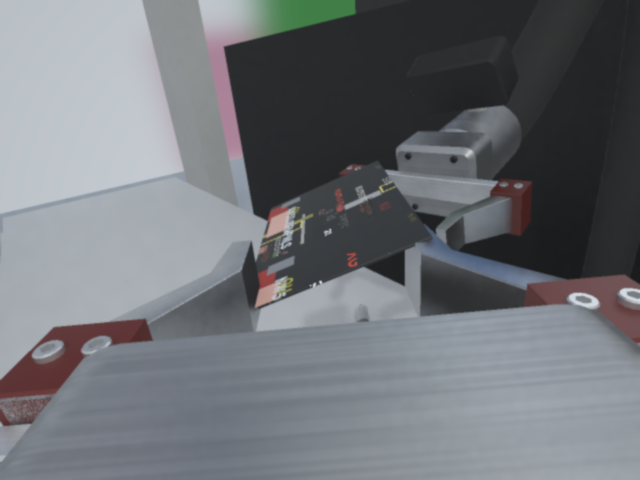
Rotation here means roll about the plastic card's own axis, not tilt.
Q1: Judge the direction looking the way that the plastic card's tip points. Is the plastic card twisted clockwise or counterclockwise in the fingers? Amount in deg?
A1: 19° counterclockwise
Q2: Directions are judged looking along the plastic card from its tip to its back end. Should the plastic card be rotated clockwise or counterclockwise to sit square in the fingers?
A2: counterclockwise
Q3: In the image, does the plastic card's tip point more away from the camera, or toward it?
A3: away
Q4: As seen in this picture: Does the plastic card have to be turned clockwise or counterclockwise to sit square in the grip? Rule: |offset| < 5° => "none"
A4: clockwise
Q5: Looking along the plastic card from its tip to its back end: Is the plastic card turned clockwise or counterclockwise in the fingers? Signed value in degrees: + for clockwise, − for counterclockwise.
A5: 19
